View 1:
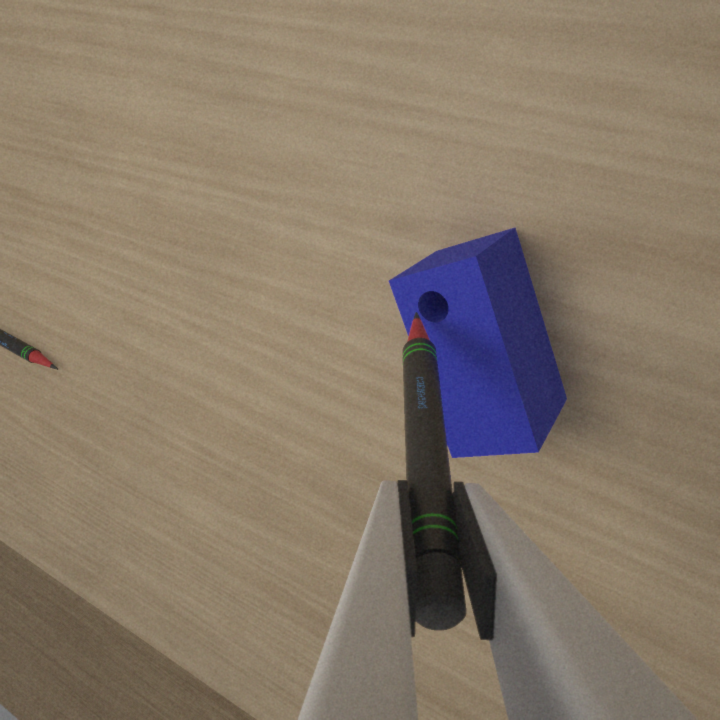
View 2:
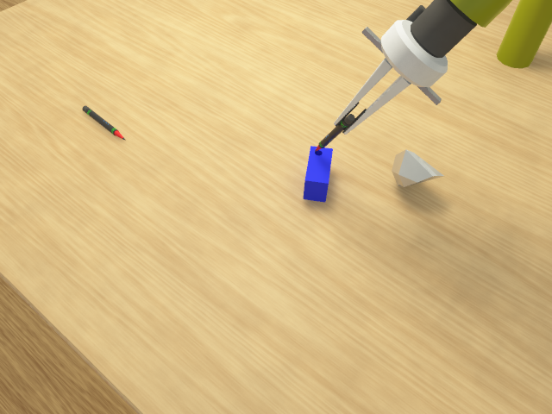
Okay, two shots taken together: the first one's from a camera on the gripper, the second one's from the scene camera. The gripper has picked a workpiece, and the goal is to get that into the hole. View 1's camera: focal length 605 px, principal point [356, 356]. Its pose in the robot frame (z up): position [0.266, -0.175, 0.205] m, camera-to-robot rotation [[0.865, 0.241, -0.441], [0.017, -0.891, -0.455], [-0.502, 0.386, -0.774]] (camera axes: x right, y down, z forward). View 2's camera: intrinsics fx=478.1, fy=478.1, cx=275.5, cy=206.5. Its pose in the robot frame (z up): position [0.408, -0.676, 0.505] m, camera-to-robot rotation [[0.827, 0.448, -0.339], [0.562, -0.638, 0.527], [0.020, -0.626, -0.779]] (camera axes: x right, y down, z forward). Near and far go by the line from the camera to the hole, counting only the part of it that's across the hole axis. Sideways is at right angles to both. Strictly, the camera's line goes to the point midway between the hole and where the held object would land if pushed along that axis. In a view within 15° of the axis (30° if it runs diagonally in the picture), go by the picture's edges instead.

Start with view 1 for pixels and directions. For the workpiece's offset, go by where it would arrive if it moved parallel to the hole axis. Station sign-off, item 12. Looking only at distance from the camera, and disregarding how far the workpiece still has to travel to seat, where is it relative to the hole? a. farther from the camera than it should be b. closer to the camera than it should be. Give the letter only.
a
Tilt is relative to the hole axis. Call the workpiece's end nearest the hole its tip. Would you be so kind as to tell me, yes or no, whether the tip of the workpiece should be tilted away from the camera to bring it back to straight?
No
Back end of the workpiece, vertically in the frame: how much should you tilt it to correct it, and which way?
24°, up
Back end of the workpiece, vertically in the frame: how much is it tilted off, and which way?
24°, down
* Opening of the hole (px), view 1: [433, 306]
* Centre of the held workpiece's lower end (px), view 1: [416, 313]
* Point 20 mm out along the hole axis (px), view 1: [405, 329]
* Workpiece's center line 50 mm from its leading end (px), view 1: [423, 411]
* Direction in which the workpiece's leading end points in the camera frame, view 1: [0.05, -0.55, 0.83]
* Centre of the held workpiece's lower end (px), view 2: [314, 151]
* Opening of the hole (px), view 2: [318, 152]
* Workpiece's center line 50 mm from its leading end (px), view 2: [330, 136]
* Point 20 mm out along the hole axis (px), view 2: [319, 142]
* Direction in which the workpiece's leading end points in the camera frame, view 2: [-0.33, 0.27, 0.90]
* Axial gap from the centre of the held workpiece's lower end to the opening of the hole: 2.2 mm
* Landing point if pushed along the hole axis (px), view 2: [314, 152]
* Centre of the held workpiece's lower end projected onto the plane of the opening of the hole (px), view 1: [419, 311]
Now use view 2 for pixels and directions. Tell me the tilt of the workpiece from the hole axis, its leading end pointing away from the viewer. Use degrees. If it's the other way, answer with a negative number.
19
